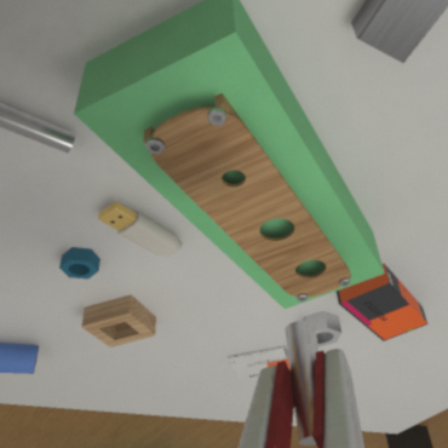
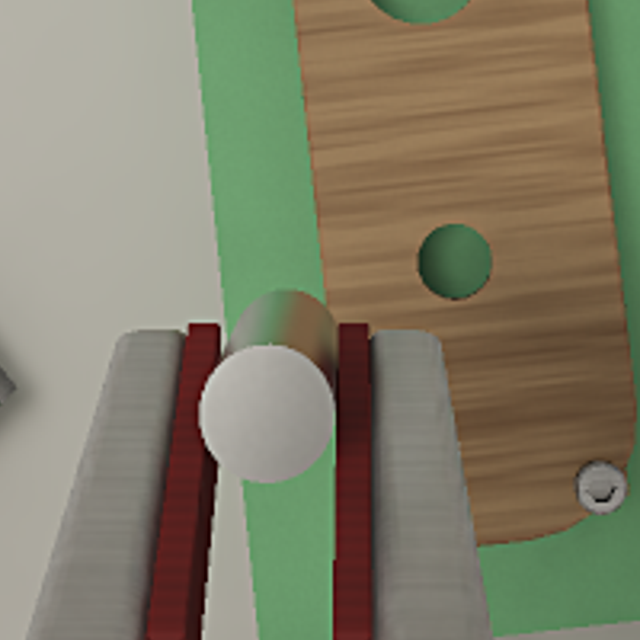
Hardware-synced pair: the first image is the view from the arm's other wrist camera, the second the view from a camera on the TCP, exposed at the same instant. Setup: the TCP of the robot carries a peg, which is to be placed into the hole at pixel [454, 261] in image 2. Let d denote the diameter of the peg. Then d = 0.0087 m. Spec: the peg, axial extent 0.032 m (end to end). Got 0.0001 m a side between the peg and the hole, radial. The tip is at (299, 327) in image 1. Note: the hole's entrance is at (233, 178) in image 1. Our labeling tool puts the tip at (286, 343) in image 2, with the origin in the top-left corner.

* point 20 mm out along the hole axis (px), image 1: (236, 219)
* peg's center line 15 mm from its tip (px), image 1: (306, 377)
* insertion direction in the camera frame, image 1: [-0.16, -0.78, 0.60]
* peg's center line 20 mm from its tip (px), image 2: (275, 383)
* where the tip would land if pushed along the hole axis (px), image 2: (313, 247)
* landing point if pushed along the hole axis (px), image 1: (277, 167)
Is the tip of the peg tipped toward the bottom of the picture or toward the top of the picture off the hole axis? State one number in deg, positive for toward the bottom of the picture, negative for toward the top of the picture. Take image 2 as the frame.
1
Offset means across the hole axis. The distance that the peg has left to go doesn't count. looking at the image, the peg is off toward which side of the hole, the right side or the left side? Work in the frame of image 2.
the left side
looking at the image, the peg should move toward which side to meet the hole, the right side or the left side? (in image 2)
the right side
